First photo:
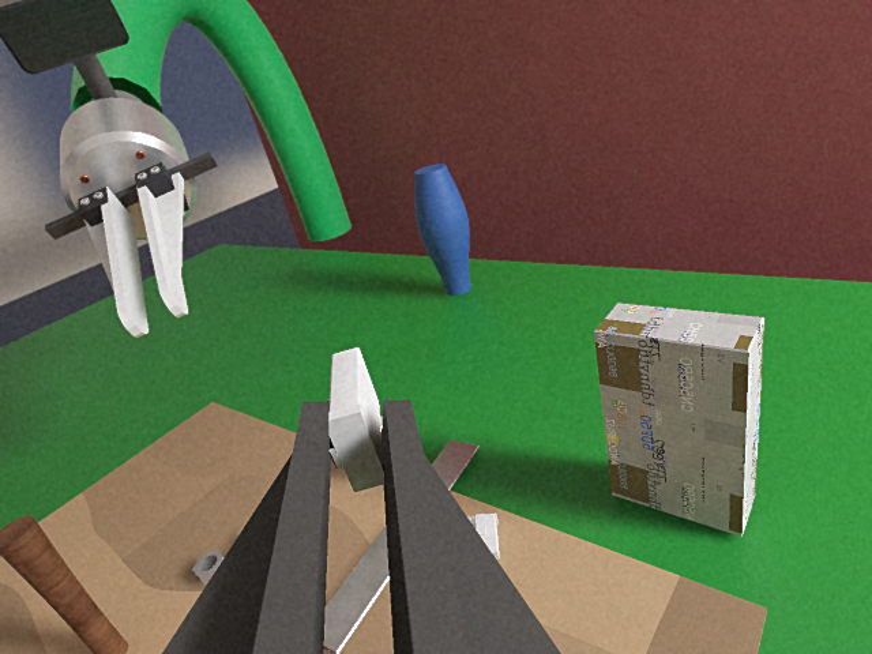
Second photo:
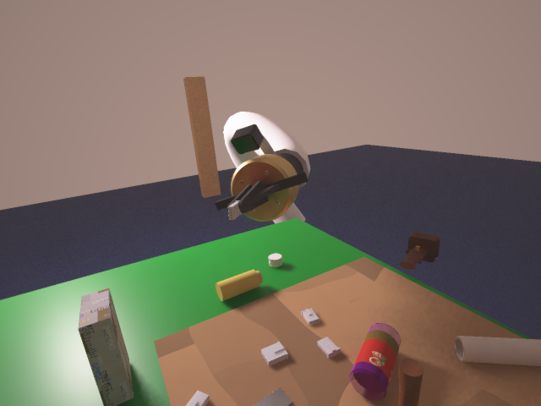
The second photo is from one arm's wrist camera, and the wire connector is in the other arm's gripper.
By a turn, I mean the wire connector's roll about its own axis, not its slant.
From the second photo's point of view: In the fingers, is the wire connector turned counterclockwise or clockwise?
clockwise
